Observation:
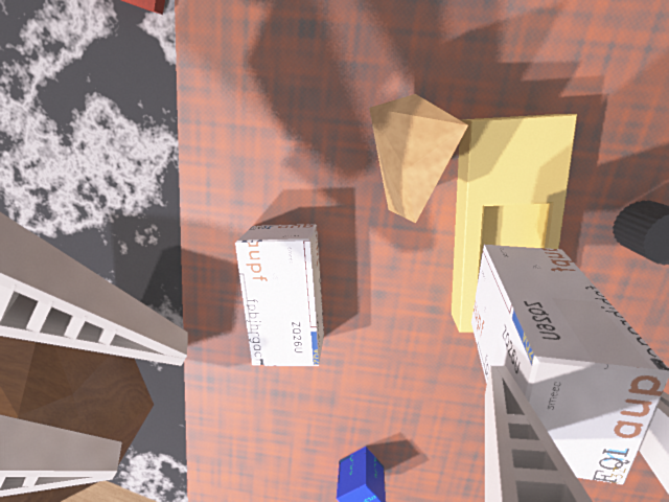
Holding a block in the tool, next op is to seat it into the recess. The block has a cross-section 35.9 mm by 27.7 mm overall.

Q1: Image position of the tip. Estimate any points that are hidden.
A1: (513, 287)

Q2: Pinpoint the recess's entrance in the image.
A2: (513, 243)

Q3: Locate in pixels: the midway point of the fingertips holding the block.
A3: (556, 384)

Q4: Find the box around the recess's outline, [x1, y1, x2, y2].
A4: [479, 204, 550, 280]

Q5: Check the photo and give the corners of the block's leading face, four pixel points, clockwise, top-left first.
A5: (485, 245), (557, 250), (539, 326), (473, 320)

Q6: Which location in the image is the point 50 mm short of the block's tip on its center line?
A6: (554, 369)

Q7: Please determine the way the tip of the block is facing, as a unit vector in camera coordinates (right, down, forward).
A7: [0.19, -0.39, 0.90]

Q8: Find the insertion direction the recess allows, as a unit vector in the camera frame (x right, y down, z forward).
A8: [0.09, -0.33, 0.94]

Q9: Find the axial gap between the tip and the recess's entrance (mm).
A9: 31.7 mm

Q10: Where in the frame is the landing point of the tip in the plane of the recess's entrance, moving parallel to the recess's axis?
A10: (489, 259)

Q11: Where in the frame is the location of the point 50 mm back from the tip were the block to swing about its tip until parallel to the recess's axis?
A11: (576, 361)

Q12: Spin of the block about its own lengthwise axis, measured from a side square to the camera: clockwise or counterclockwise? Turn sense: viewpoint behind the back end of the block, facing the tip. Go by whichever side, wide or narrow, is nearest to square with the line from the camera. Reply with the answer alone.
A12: clockwise

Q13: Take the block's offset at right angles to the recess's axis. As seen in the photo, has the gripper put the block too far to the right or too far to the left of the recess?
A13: It has put it too far to the left.

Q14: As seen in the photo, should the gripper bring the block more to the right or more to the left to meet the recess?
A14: It should bring it more to the right.

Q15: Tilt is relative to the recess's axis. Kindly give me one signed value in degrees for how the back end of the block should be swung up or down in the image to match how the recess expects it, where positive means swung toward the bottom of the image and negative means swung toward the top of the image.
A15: -3.8°

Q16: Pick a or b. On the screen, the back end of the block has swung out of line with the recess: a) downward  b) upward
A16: a

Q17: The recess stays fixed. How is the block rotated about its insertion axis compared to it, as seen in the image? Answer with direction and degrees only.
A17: clockwise 3.6 degrees

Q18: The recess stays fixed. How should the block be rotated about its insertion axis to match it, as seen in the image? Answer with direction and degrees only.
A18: counterclockwise 3.6 degrees

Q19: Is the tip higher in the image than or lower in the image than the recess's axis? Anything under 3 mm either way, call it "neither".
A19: lower

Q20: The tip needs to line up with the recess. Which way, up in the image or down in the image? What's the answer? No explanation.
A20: up

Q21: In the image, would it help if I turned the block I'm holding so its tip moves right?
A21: No

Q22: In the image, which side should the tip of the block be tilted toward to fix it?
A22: Left

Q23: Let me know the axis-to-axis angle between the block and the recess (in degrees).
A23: 7.1 deg
